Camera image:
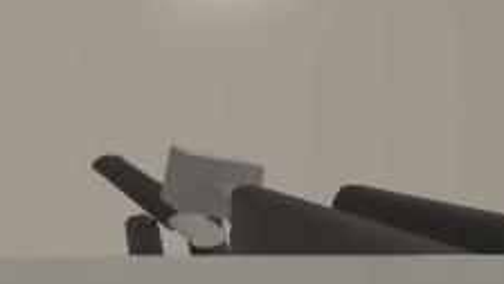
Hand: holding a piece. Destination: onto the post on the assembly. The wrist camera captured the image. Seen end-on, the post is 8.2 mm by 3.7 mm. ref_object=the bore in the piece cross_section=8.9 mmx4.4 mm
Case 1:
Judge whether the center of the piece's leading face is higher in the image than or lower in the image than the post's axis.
Higher

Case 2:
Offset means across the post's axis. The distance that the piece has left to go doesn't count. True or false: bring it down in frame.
True

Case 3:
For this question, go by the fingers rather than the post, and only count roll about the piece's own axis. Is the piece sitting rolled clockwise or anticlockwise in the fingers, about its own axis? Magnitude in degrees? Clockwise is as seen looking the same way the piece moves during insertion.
Clockwise, 10°

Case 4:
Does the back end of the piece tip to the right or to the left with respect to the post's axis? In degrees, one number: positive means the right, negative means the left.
1

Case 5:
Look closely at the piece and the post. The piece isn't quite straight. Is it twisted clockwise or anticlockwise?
clockwise

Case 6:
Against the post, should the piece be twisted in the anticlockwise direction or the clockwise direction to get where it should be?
anticlockwise

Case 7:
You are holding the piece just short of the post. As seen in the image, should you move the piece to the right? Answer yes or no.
Yes

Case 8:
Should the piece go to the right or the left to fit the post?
It should go to the right.

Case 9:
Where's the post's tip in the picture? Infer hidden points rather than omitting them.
(210, 238)

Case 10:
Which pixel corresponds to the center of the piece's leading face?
(202, 177)

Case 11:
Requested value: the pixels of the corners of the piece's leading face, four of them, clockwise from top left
(170, 144), (245, 156), (233, 210), (159, 198)

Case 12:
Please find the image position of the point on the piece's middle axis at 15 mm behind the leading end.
(226, 192)

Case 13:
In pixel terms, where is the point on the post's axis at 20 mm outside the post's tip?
(240, 260)

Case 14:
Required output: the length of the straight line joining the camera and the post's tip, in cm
22.0 cm

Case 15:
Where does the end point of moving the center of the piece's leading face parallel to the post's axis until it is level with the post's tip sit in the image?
(199, 176)

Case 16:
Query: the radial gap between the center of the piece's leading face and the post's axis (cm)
1.35 cm
